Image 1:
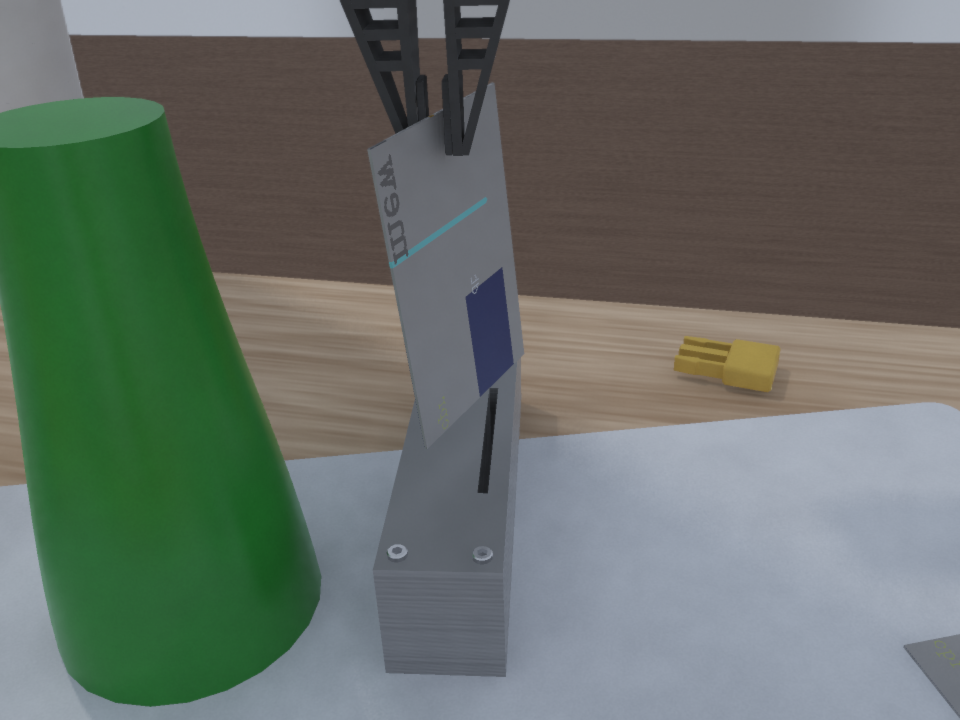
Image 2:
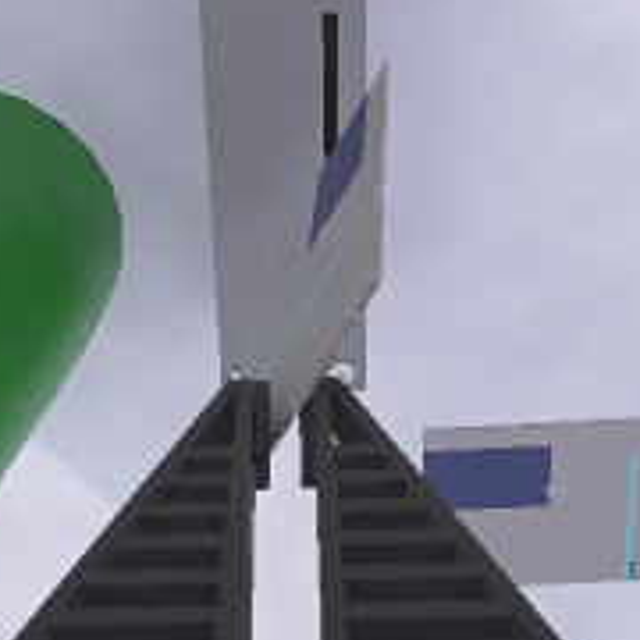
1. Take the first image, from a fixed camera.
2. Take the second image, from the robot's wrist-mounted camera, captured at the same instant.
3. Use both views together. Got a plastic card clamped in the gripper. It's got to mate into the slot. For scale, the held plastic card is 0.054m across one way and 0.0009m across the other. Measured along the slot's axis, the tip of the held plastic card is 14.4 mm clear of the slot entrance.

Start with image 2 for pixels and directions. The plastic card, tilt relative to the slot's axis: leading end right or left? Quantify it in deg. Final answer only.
5° right

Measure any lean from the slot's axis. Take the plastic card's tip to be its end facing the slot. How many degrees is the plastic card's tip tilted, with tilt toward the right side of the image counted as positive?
5°

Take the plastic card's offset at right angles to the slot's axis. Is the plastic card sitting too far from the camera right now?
Yes

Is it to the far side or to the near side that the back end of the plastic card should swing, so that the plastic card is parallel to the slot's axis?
Near side

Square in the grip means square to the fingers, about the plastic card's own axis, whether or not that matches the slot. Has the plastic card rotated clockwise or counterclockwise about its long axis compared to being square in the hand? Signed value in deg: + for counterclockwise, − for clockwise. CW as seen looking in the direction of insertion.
-29

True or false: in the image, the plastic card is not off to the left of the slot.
False

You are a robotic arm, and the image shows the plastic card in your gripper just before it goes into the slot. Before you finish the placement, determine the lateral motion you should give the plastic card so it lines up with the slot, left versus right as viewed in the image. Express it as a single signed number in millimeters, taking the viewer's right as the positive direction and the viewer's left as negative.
+2.8 mm

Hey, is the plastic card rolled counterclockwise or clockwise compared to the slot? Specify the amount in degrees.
29° clockwise

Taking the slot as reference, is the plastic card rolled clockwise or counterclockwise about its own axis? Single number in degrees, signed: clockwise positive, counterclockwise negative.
29

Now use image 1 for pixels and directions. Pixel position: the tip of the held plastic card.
[477, 398]

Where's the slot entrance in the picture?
[488, 435]

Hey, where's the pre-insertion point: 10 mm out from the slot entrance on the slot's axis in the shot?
[487, 408]

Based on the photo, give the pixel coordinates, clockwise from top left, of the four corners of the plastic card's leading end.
[427, 446], [519, 355], [522, 356], [430, 446]

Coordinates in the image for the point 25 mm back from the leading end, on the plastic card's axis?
[467, 325]

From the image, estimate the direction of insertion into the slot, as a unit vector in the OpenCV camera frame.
[0.03, 0.87, 0.50]

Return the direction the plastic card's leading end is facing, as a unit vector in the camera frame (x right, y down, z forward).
[0.12, 0.85, 0.52]

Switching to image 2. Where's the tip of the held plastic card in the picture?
[320, 177]

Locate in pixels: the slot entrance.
[331, 146]

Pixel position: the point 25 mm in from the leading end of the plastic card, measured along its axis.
[312, 234]

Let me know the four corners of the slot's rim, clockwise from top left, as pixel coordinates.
[322, 12], [337, 12], [339, 267], [326, 268]

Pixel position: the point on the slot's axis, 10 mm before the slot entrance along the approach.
[333, 164]

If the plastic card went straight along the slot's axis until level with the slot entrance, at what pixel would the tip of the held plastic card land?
[318, 151]

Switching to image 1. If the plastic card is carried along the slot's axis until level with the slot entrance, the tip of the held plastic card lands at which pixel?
[479, 437]

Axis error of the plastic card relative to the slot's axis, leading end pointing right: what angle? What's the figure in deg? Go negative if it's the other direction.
5

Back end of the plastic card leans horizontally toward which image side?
Left

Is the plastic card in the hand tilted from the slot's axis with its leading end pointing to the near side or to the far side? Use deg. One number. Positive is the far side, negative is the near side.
1
